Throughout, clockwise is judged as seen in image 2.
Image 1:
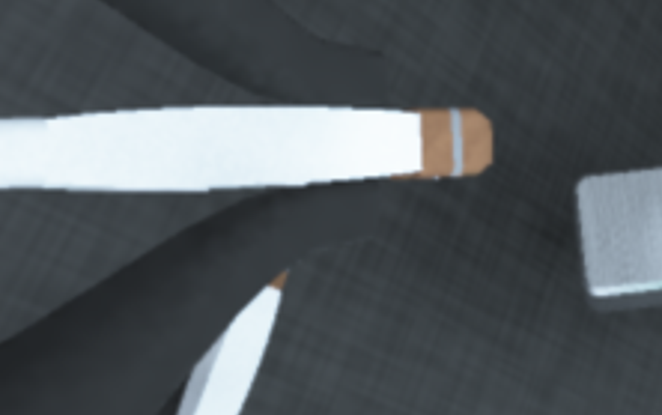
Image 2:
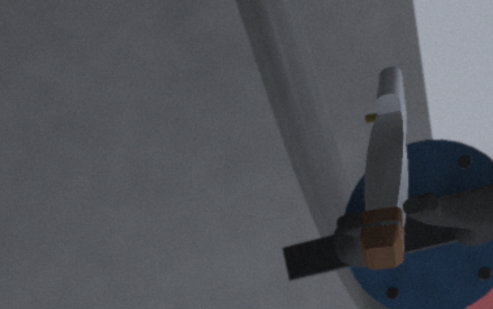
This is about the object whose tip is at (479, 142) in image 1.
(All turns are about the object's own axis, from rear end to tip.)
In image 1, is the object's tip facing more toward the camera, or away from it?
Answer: Away

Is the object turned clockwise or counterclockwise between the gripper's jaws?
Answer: Clockwise
